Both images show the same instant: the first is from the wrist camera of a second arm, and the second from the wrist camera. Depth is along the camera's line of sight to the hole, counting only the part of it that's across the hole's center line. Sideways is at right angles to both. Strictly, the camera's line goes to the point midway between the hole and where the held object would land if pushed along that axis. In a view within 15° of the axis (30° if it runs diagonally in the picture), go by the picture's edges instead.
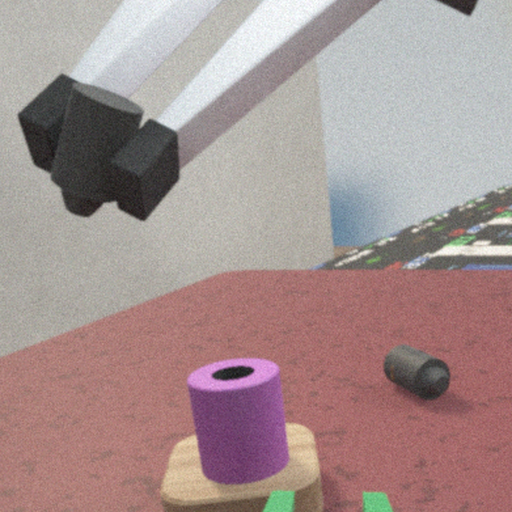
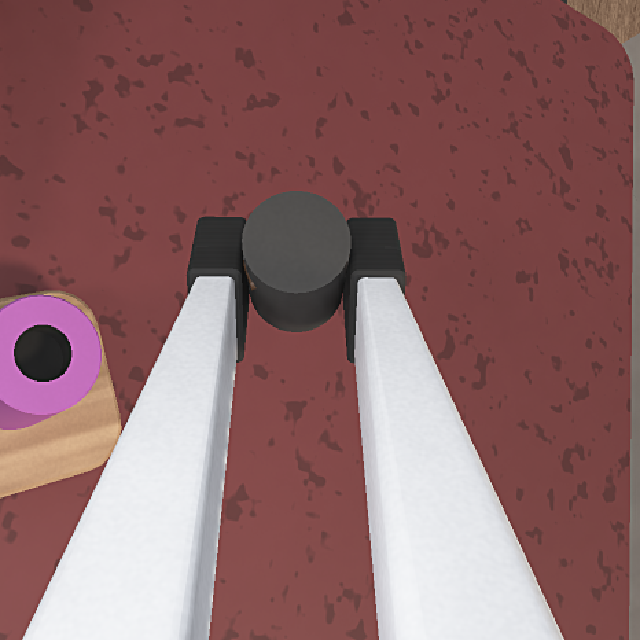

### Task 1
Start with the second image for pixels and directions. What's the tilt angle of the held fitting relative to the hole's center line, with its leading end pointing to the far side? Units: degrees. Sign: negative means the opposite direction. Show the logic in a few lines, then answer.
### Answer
Leading end at (296, 297)
20 mm back along its center line: (296, 260)
If it were straight, that would be at (358, 267)
The difference has a component of 40.8 px to the near side
At about 5.11 px/mm, that's 40.8 / 5.11 = 8.0 mm
Its back end leans asin(8.0 / 20) = 24° that way, so its leading end points to the far side
Answer: 24
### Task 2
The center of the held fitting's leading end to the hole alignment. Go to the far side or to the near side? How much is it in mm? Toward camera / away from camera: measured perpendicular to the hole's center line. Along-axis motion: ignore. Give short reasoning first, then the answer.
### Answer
The second image: leading end at (296, 297), hole at (43, 353)
The first image: leading end at (78, 211), hole at (233, 372)
Let g be the gap along the axis, d the offset away from the second image's camera, and s the offset downward in the second image
s ≈ 14.3 mm
In the second image it looks 40.1 mm out along the axis: 0.31 g + 0.94 d - 0.12 s = 40.1
In the first image it looks 44.9 mm out along the axis: 0.95 g - 0.06 d + 0.31 s = 44.9
Solving: g = 44.5 mm, d = 29.8 mm
Answer: Near side, 29.8 mm
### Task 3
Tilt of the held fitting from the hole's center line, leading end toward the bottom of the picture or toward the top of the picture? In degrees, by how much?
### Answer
Down, 17°
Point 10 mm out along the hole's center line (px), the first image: (228, 336)
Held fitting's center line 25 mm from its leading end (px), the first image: (105, 113)
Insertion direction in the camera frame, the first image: [0.09, 0.94, 0.32]
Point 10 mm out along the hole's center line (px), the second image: (57, 343)
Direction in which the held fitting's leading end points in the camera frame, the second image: [0.00, 0.36, 0.93]
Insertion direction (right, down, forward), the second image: [-0.50, 0.30, 0.82]
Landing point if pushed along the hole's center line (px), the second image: (194, 346)
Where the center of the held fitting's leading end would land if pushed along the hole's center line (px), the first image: (113, 380)
